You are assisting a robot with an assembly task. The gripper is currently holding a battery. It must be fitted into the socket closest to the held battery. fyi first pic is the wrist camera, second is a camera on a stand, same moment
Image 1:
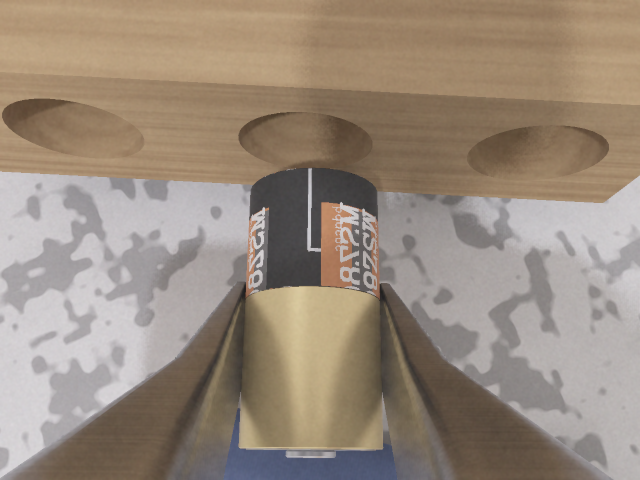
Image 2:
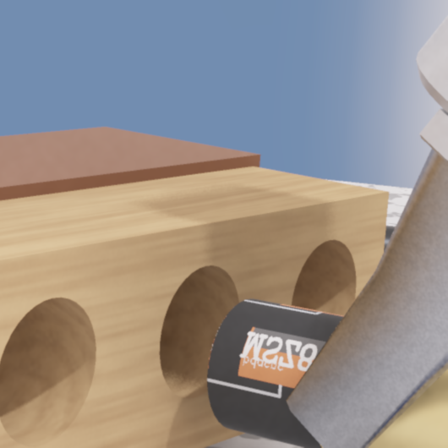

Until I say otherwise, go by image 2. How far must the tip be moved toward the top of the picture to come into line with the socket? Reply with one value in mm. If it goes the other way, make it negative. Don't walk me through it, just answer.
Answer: 4
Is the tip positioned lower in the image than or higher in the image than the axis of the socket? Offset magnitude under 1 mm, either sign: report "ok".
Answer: lower
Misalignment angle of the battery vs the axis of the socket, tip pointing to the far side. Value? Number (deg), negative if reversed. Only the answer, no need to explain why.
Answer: -2
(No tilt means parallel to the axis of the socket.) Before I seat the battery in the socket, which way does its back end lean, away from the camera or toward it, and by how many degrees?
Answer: Away from the camera, by 2 degrees.
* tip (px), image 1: (313,193)
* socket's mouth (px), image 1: (305,143)
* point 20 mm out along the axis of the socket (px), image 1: (299,238)
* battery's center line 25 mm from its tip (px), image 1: (312,313)
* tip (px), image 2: (241,363)
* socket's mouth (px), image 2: (200,332)
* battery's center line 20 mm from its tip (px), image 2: (332,383)
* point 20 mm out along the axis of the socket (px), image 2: (285,355)
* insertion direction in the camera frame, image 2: [-0.73, -0.13, 0.67]
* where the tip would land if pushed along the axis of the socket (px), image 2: (205,353)
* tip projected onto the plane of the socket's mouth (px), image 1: (316,153)
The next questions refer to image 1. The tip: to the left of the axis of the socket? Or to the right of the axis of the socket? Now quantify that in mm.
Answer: 2 mm right
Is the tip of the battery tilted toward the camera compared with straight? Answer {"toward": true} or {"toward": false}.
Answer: {"toward": false}
